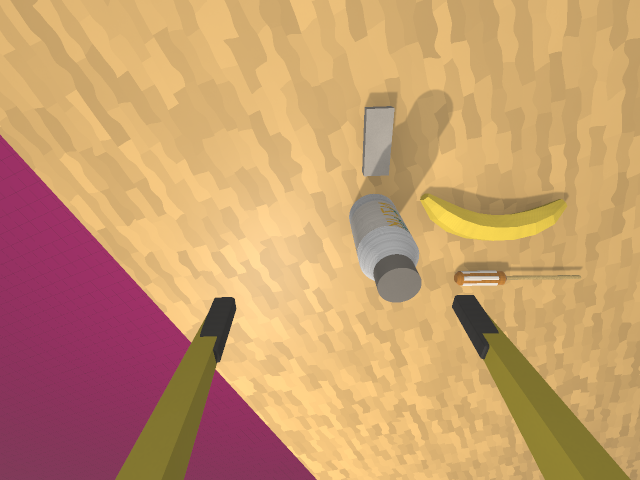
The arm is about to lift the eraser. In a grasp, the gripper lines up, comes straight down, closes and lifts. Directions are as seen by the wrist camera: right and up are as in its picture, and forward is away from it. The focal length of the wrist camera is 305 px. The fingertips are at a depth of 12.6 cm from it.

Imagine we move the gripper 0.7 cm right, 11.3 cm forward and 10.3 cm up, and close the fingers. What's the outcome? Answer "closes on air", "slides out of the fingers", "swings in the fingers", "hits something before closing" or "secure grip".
secure grip
